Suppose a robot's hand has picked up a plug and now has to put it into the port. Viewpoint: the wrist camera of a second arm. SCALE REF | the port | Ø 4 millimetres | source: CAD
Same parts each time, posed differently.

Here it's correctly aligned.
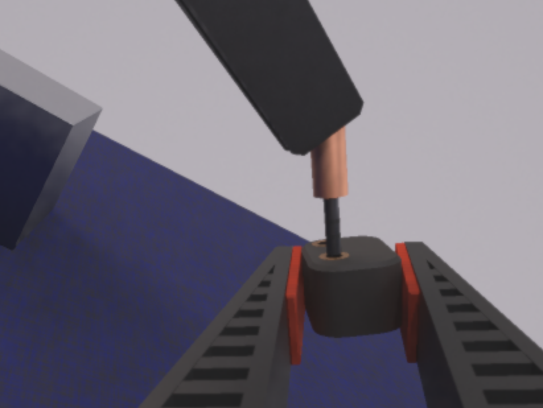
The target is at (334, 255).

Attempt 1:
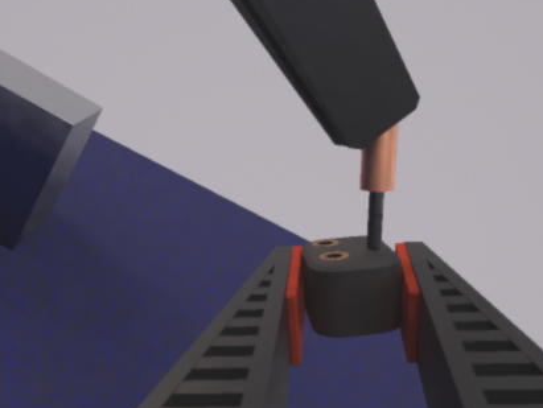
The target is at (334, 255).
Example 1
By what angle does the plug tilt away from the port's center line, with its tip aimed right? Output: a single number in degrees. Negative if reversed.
-5

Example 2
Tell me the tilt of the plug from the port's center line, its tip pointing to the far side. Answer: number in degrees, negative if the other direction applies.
-1

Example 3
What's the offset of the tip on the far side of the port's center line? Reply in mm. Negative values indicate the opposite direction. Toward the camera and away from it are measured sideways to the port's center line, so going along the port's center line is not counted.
3.7

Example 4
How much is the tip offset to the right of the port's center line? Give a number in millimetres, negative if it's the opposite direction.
9.2

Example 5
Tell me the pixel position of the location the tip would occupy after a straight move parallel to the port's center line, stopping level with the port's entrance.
(373, 249)

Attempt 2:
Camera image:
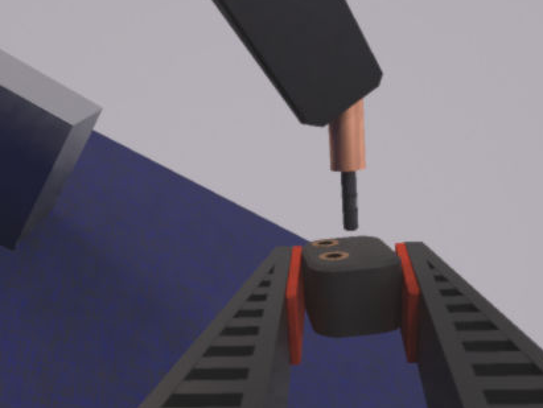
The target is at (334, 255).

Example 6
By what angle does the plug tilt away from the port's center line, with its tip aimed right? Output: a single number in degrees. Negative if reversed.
0

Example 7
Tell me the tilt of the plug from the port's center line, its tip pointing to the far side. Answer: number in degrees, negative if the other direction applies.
0

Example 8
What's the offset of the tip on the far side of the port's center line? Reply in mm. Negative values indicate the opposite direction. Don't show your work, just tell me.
1.9

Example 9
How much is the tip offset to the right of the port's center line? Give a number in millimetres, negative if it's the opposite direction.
4.2

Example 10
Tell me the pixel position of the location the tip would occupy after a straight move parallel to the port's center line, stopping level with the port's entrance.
(352, 252)
